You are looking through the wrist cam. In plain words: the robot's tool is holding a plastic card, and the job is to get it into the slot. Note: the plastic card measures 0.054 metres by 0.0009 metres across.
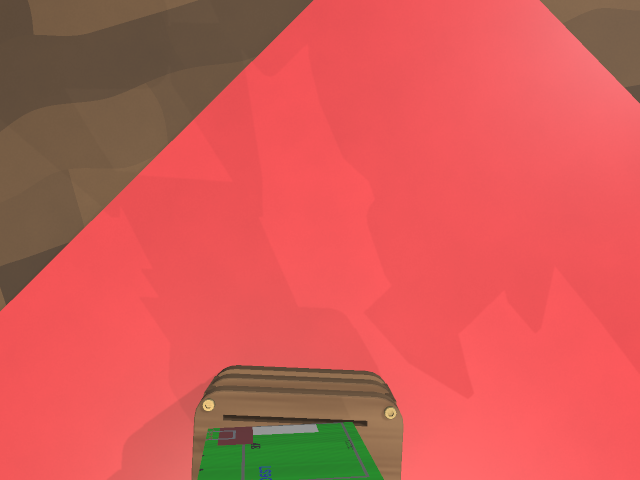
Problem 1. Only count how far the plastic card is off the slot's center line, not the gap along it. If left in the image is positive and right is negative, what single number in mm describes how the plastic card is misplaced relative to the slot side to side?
+5.1 mm
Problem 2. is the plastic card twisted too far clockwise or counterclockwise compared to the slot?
counterclockwise
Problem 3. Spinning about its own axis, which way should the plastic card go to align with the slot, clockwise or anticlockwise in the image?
It should go clockwise.
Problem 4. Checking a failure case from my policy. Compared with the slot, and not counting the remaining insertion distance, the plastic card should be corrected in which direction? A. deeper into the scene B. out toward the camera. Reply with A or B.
B
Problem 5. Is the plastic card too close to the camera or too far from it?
Too far
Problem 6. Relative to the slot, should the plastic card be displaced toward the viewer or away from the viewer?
Toward the viewer
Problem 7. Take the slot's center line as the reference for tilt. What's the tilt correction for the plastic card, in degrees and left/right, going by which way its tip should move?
6° right
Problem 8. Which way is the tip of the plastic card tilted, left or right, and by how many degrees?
Left, 6 degrees
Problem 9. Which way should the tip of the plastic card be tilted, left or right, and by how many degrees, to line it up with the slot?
Right, 6 degrees
